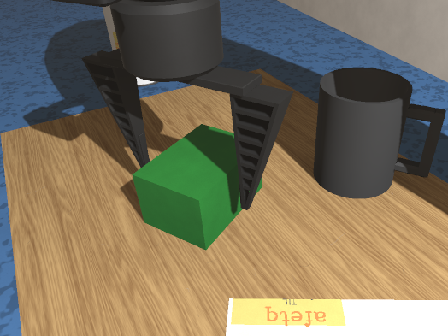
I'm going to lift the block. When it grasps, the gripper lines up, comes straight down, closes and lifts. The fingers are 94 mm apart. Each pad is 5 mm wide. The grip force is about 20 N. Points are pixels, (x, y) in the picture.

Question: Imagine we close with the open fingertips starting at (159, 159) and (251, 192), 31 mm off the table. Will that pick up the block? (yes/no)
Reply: yes
